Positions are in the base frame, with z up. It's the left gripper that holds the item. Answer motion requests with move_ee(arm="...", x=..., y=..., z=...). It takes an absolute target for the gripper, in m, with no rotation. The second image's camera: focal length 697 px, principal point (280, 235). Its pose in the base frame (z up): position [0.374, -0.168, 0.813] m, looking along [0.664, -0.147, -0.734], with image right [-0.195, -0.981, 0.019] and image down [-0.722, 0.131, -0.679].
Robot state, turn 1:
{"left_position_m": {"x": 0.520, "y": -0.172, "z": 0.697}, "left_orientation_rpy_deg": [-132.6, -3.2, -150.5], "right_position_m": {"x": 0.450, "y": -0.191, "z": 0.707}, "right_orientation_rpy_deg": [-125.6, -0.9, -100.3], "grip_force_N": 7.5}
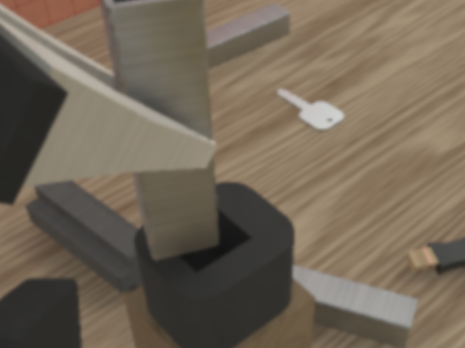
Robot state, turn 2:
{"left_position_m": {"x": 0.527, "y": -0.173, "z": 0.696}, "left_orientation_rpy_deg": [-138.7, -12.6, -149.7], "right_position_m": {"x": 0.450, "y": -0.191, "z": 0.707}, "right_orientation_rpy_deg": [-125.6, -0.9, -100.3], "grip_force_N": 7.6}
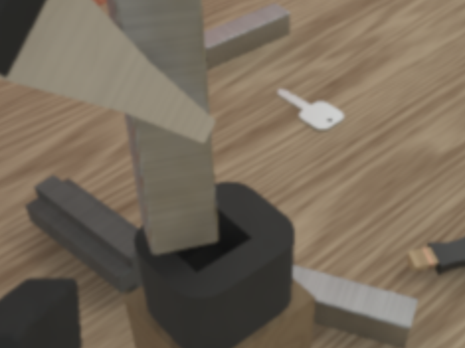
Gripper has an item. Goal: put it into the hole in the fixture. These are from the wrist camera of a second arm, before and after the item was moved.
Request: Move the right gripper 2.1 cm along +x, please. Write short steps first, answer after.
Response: Now at {"x": 0.450, "y": -0.191, "z": 0.707}
Move by {"x": 0.021, "y": 0.000, "z": 0.000}
x: 0.450 + 0.021 = 0.471
y: -0.191 + 0.000 = -0.191
z: 0.707 + 0.000 = 0.707
So: move_ee(arm="right", x=0.471, y=-0.191, z=0.707)
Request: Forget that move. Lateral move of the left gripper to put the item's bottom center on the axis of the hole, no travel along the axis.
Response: move_ee(arm="left", x=0.530, y=-0.180, z=0.696)
